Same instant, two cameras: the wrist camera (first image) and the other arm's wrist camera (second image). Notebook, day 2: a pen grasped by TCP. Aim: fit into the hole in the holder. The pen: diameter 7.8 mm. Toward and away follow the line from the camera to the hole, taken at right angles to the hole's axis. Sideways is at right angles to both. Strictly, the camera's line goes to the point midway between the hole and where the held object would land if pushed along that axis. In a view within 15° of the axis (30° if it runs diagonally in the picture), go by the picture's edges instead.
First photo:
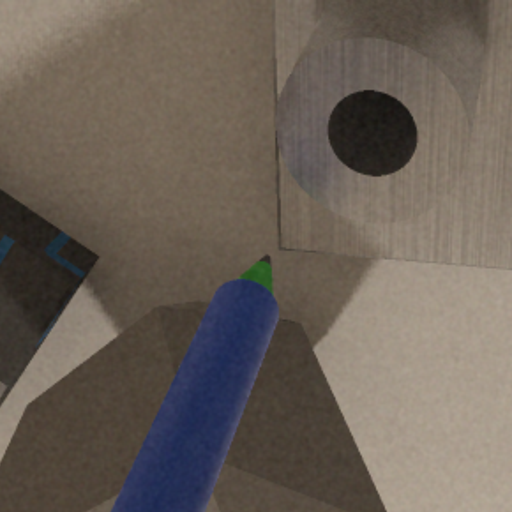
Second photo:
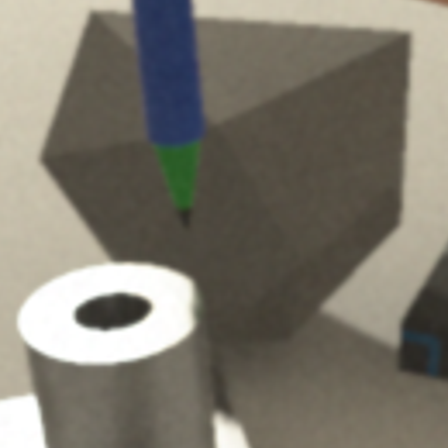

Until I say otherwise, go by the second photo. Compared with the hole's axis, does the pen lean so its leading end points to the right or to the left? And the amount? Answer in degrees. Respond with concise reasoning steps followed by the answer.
Leading end at (185,227)
30 mm back along its center line: (163,15)
If it were straight, that would be at (163,15)
The difference has a component of 0.0 px to the left
At about 7.97 px/mm, that's 0.0 / 7.97 = 0.0 mm
Its tail end leans asin(0.0 / 30) = 0° that way
Answer: 0°

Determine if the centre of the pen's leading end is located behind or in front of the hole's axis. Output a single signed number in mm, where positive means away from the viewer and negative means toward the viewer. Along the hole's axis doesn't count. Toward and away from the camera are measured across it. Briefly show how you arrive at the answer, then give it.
The second photo: leading end at (185,227), hole at (112,311)
The first photo: leading end at (267,257), hole at (372,134)
Let g be the gap along the axis, d the offset away from the second photo's camera, and s the offset to the right in the second photo
s ≈ 10.8 mm
In the second photo it looks 10.0 mm out along the axis: 0.87 g + 0.5 d - 0.01 s = 10.0
In the first photo it looks 18.9 mm out along the axis: 0.38 g + 0.91 d + 0.17 s = 18.9
Solving: g = 1.1 mm, d = 18.3 mm
Answer: 18.3
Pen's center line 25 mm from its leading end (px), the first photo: (225,356)
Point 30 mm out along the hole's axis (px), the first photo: (335,241)
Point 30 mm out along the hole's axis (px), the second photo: (82,89)
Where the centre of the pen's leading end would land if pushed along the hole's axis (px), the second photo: (186,234)
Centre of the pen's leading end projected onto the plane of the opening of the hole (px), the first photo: (269,253)

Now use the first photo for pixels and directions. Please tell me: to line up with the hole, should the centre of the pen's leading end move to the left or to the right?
Right
